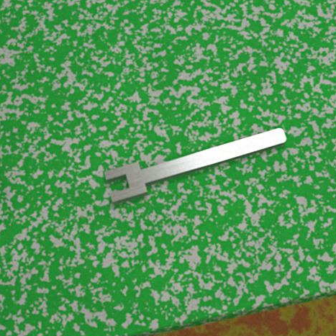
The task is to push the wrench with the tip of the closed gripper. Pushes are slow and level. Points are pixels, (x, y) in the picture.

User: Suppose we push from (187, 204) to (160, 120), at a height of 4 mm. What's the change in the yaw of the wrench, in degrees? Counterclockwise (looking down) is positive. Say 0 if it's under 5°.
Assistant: -36
